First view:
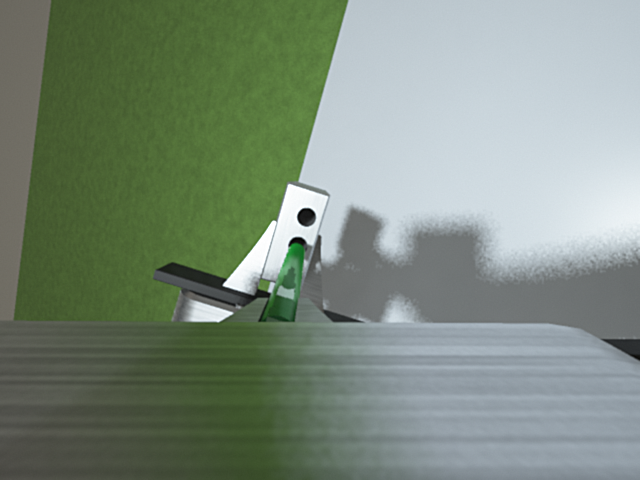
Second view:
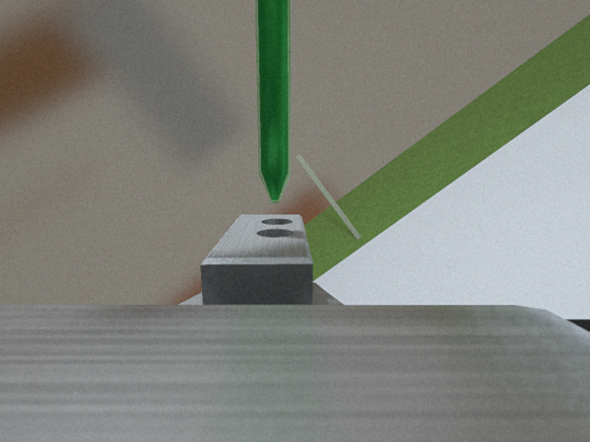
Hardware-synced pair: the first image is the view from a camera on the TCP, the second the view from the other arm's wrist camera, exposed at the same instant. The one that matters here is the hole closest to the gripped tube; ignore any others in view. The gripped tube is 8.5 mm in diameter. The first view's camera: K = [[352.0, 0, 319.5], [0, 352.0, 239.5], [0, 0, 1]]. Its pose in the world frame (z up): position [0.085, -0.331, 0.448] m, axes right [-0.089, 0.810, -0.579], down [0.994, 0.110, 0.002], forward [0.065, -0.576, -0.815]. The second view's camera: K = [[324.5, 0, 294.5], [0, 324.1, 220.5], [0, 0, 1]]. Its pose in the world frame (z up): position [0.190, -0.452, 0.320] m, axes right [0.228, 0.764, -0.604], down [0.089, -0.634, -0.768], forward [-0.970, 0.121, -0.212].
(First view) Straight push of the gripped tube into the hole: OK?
Yes. It's lined up and straight, so push it straight in.
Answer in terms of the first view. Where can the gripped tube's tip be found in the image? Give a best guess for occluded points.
(297, 249)
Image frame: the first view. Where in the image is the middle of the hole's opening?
(297, 245)
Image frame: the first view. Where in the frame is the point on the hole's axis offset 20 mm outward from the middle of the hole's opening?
(295, 253)
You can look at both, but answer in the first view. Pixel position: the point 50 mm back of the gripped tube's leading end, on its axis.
(290, 275)
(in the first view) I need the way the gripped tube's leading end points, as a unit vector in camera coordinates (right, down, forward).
[-0.02, -0.17, 0.99]
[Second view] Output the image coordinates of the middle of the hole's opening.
(275, 232)
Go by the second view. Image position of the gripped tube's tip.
(274, 202)
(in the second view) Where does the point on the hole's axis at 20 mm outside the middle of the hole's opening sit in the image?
(274, 159)
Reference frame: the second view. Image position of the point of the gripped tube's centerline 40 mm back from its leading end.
(273, 43)
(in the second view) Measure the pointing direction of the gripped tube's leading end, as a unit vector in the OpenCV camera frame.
[0.00, 0.98, 0.19]
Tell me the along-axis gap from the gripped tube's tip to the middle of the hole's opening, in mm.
8.5 mm
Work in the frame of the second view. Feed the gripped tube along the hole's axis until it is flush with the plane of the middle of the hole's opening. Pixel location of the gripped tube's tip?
(275, 232)
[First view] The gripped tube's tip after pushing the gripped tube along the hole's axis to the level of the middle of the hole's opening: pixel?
(297, 245)
